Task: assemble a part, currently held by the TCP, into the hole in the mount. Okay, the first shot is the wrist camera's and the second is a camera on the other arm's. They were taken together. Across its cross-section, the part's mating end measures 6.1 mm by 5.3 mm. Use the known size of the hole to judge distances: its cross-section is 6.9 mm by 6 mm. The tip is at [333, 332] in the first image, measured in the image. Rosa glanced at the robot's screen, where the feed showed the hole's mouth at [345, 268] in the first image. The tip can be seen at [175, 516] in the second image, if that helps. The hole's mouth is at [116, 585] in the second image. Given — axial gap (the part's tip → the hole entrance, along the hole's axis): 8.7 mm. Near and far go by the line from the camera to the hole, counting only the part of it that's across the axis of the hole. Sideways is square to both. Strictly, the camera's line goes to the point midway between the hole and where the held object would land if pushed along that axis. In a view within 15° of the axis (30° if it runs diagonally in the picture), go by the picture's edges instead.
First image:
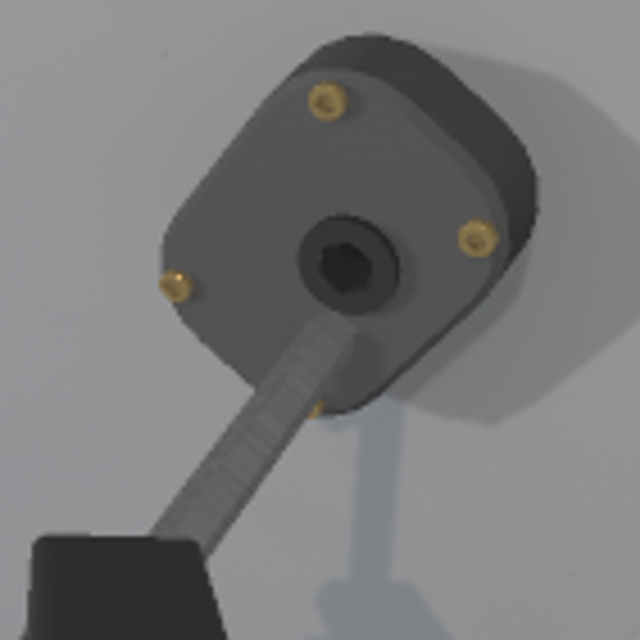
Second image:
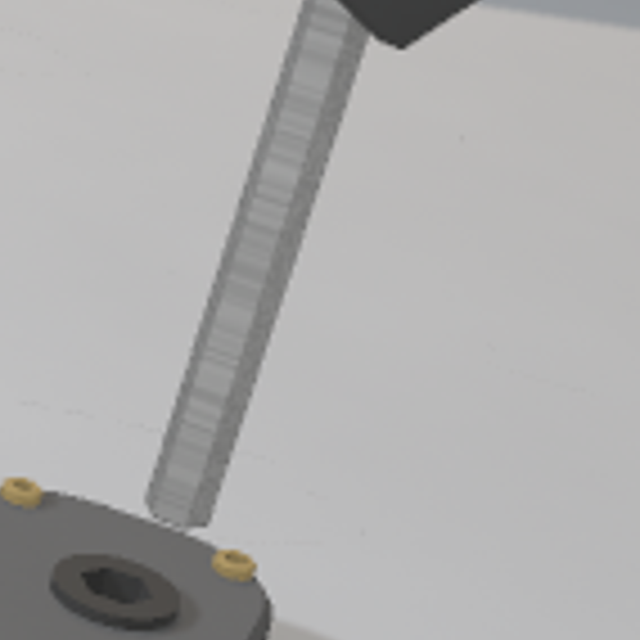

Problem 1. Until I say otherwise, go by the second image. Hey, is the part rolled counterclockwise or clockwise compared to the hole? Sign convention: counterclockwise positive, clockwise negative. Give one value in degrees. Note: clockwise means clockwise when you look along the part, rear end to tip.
-2
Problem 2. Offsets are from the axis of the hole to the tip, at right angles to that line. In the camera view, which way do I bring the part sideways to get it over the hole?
To the left
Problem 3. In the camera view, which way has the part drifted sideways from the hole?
To the right
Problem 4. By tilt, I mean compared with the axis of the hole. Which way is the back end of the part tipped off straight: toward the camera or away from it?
The back end is tipped away from the camera.
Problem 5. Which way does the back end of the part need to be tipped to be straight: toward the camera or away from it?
The back end needs to be tipped toward the camera.
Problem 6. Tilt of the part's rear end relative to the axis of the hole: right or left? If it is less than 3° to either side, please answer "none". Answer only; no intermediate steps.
none
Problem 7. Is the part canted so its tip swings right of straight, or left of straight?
Left
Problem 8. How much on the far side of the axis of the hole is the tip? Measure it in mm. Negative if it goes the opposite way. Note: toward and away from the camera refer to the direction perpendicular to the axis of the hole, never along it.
-1.1
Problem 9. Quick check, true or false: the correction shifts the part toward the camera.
False
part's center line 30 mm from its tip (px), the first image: [222, 485]
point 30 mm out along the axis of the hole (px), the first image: [222, 415]
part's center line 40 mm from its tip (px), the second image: [312, 91]
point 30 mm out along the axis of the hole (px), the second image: [198, 283]
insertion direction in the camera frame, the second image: [-0.17, 0.90, 0.41]
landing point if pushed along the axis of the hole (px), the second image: [151, 601]
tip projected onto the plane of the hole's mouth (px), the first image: [366, 292]
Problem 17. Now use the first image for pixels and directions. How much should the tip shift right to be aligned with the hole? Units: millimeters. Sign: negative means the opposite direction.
-3.5
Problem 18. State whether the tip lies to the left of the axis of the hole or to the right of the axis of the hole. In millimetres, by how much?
right, 3.5 mm
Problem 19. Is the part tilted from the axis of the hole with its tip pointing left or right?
left
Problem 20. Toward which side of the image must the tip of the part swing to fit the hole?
Right
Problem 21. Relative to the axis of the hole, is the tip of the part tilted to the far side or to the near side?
far side
